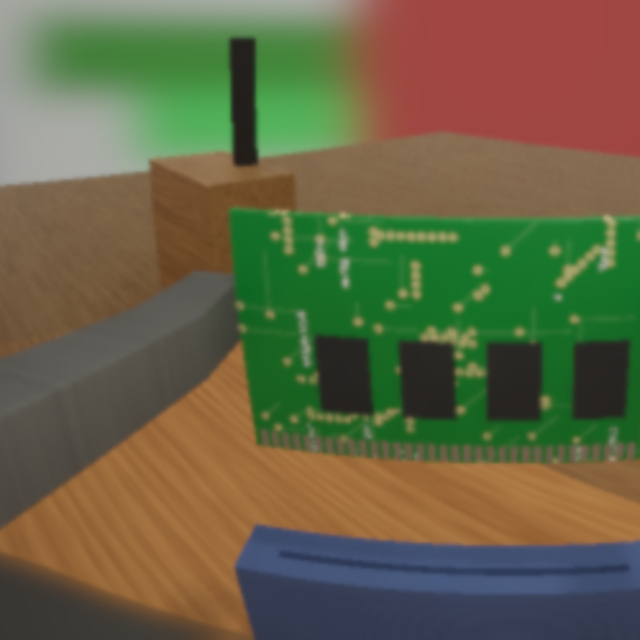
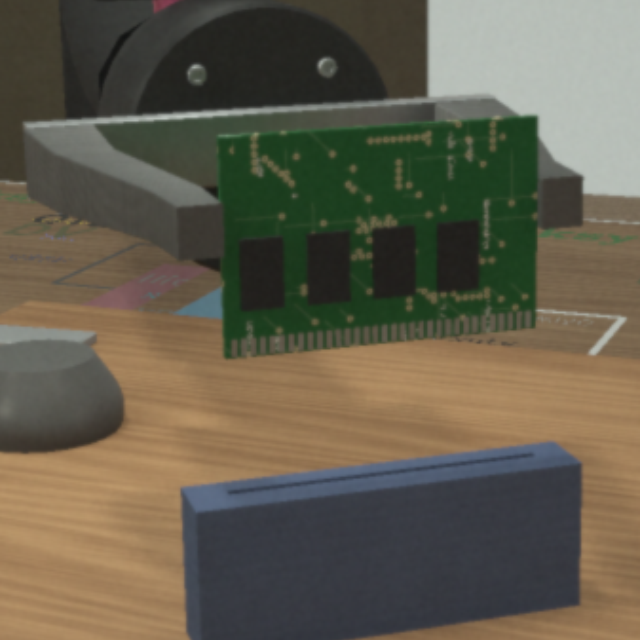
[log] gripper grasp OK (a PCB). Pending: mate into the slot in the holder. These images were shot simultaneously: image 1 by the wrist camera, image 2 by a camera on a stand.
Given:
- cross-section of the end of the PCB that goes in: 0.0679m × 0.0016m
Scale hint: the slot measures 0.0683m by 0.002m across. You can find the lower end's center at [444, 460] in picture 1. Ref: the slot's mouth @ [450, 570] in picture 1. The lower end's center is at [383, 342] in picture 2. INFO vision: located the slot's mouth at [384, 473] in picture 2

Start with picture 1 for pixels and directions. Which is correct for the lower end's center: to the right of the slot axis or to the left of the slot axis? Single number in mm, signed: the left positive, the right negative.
0.0

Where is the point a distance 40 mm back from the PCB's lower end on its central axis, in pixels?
[437, 251]

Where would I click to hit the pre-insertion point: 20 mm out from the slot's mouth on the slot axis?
[446, 496]

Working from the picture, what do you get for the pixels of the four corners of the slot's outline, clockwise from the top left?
[284, 551], [624, 564], [625, 571], [281, 557]

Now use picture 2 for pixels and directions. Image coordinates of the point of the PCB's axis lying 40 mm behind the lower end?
[381, 152]

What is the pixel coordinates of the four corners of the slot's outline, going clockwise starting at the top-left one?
[231, 490], [528, 453], [532, 456], [233, 494]

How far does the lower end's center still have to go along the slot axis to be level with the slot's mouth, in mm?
28.7 mm

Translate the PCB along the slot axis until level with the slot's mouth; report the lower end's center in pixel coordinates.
[384, 472]

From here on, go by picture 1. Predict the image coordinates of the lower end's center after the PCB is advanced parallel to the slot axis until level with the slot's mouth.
[450, 571]

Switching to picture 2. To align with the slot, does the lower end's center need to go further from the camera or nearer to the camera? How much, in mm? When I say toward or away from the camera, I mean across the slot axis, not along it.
Nearer, 0.2 mm

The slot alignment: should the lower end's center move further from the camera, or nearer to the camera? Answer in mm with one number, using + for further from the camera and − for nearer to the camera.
-0.2

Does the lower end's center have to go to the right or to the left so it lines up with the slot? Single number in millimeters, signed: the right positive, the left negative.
+0.1
